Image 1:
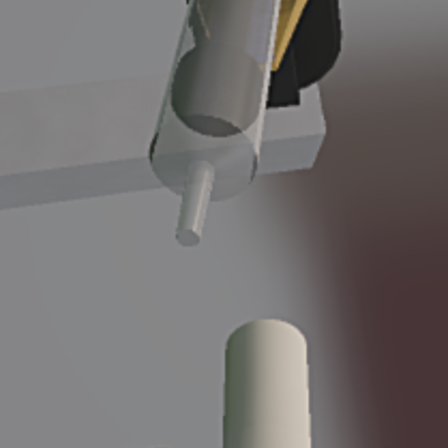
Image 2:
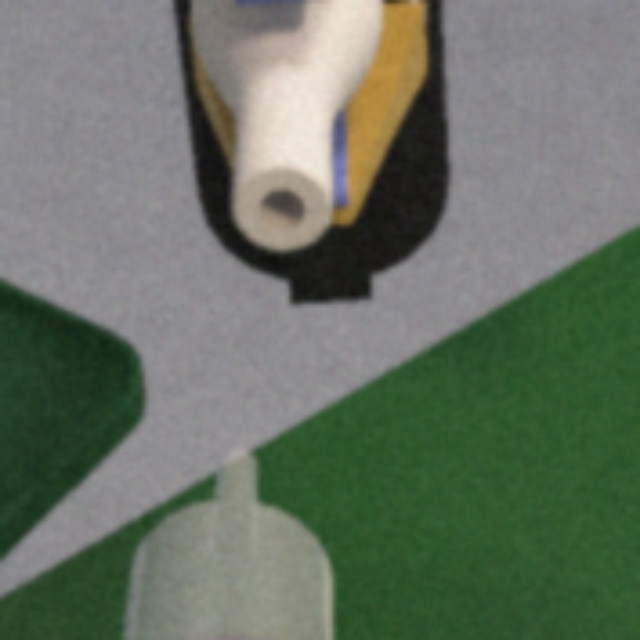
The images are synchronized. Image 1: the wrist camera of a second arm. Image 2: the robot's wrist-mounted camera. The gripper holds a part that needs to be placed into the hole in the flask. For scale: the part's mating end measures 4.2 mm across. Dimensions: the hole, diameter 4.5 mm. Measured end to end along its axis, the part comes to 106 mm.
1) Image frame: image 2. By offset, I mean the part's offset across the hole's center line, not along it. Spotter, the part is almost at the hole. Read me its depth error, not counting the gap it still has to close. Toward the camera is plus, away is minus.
-12 mm

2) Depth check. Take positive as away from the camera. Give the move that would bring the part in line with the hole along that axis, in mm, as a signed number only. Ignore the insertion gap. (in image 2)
-12

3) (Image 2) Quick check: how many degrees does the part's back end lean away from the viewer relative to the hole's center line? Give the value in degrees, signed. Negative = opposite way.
-4.7

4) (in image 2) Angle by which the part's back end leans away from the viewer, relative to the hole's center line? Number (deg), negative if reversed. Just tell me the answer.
-4.7
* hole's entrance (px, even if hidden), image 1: [266, 346]
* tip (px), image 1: [187, 238]
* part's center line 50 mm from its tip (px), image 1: [224, 57]
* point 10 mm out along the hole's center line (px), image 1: [265, 292]
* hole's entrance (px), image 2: [282, 209]
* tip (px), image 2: [237, 463]
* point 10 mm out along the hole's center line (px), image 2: [281, 261]
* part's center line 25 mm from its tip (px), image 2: [229, 625]
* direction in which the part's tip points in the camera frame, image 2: [-0.03, -0.56, 0.83]
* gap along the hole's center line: 27 mm
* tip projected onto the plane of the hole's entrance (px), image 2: [245, 307]
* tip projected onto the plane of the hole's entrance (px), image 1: [177, 374]

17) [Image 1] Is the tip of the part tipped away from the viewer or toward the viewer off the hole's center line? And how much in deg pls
away, 0.9°

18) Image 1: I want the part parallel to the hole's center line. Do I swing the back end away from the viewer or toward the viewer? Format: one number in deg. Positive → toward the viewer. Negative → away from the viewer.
-0.9

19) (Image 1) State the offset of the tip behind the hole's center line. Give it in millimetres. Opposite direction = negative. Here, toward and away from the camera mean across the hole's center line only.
5

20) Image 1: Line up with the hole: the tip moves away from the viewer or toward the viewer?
toward
